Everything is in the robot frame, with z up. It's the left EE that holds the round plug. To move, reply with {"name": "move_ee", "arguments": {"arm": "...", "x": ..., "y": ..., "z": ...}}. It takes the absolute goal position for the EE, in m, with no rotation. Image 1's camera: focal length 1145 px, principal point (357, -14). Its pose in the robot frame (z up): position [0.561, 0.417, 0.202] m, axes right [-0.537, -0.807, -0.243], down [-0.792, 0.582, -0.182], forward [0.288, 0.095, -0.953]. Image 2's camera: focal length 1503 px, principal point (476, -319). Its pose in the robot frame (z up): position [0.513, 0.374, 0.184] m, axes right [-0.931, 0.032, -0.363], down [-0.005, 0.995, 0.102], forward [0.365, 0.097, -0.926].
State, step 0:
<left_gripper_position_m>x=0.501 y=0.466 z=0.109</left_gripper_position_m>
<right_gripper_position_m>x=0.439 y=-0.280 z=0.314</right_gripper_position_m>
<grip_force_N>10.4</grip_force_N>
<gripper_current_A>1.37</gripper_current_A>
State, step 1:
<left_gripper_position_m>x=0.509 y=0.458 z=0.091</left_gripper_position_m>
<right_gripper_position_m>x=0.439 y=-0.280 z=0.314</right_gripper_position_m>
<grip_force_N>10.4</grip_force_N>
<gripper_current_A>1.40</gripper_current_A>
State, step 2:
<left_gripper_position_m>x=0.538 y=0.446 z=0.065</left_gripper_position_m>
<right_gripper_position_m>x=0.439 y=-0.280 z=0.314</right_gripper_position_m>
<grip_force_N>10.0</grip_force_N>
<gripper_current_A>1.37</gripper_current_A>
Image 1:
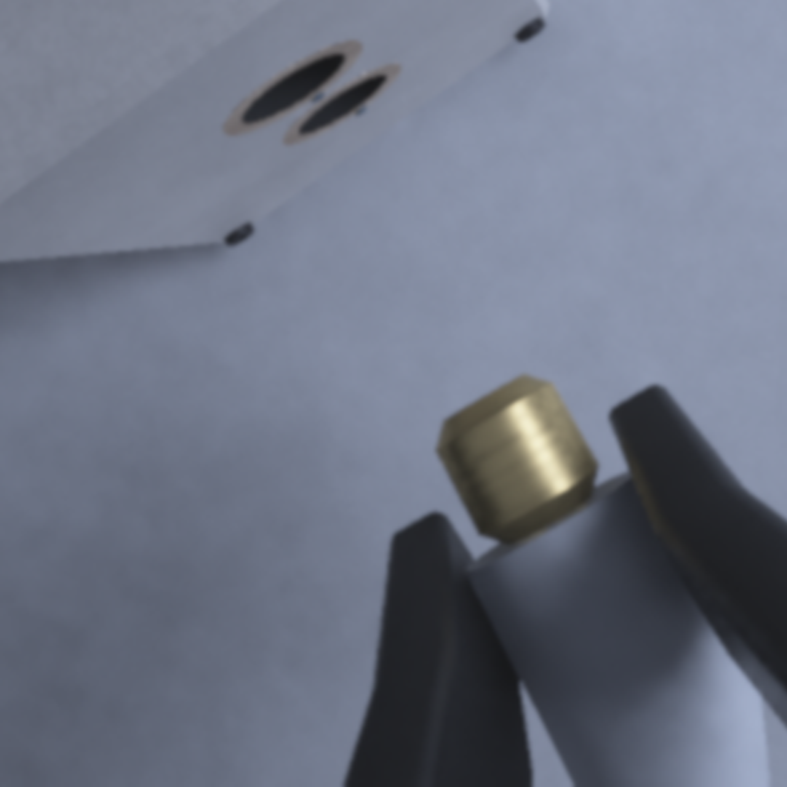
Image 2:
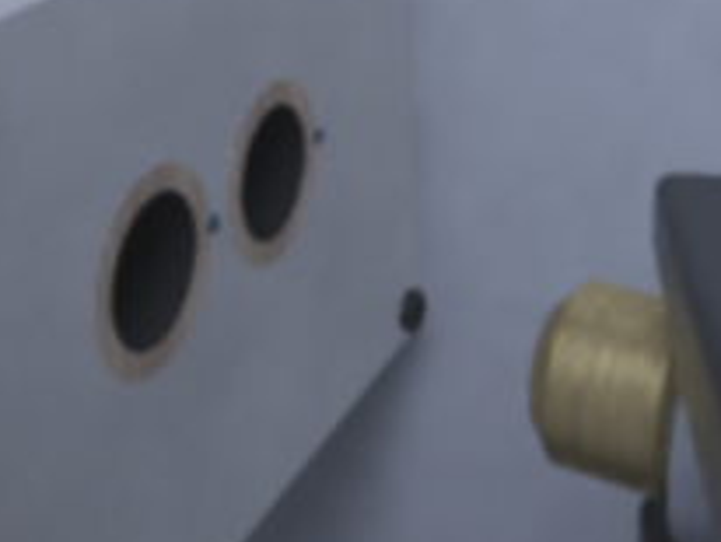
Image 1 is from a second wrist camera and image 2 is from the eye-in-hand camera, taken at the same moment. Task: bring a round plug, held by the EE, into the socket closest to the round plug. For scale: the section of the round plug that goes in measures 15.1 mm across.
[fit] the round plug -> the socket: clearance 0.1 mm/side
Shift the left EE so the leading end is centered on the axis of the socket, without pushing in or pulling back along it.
{"name": "move_ee", "arguments": {"arm": "left", "x": 0.538, "y": 0.446, "z": 0.061}}

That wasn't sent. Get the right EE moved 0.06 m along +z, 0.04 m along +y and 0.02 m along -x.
{"name": "move_ee", "arguments": {"arm": "right", "x": 0.419, "y": -0.240, "z": 0.374}}
